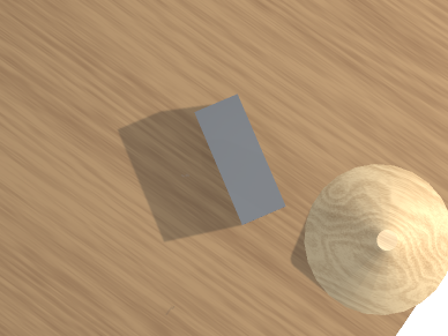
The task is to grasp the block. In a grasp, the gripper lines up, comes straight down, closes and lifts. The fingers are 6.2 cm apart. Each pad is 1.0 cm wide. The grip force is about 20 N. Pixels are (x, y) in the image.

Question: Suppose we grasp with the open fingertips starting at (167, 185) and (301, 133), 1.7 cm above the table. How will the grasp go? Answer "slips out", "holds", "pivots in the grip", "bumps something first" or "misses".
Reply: holds
